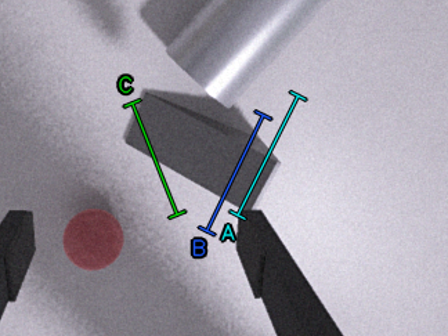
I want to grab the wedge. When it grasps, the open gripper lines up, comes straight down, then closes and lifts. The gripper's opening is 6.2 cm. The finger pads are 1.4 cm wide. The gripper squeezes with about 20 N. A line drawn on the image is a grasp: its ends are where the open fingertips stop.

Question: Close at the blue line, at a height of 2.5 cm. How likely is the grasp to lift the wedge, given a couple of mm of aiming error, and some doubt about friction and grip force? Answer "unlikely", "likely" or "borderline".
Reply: likely
